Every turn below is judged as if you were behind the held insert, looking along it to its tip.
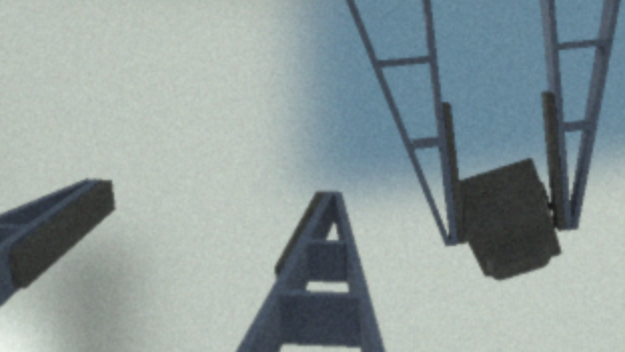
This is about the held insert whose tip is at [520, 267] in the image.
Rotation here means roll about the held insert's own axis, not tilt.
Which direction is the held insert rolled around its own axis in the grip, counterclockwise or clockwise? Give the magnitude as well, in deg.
clockwise, 15.7°
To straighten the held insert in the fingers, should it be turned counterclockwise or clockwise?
counterclockwise
